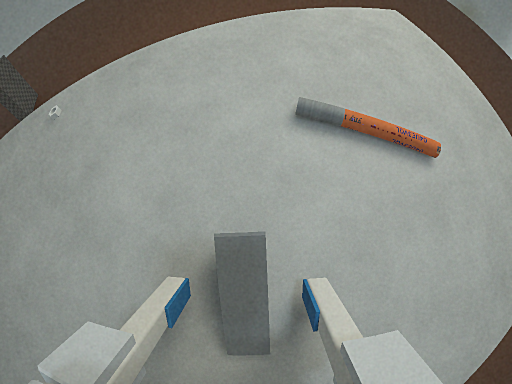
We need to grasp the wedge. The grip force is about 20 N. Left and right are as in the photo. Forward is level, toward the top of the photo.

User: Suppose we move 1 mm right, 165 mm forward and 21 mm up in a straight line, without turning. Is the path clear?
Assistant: Yes.
